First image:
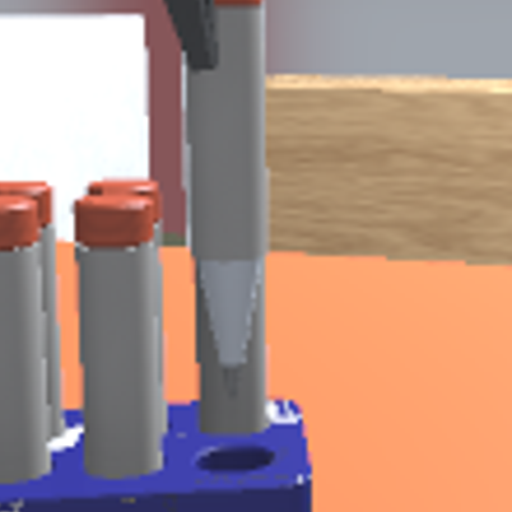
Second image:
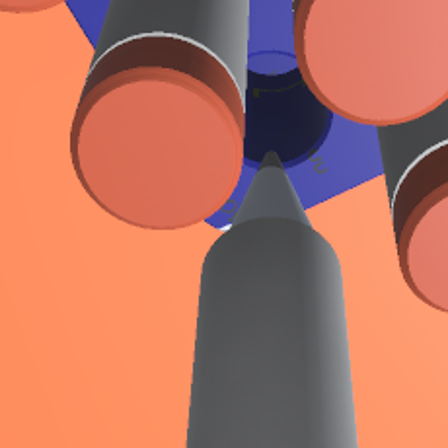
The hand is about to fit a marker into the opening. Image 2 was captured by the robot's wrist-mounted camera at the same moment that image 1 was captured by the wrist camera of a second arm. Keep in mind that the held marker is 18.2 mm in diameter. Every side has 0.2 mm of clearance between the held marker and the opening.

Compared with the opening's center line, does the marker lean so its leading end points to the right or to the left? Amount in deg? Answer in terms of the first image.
0°
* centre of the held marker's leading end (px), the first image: (232, 397)
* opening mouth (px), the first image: (233, 458)
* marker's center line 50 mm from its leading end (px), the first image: (228, 192)
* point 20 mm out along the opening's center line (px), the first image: (231, 379)
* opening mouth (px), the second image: (271, 112)
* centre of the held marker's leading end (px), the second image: (271, 156)
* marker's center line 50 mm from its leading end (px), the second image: (271, 347)
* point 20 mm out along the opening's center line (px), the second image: (271, 169)
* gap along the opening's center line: 15 mm
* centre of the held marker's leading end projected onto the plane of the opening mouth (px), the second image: (271, 113)
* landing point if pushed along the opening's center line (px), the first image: (234, 458)
